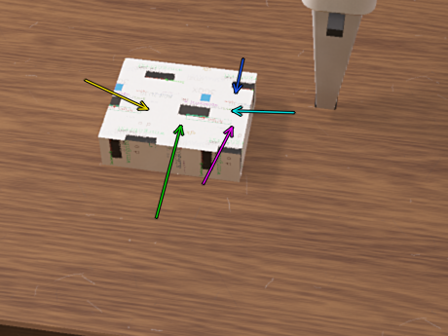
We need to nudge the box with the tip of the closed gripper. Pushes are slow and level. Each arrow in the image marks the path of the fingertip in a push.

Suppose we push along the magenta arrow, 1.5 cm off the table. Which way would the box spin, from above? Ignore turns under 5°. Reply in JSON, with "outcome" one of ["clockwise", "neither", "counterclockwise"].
{"outcome": "counterclockwise"}
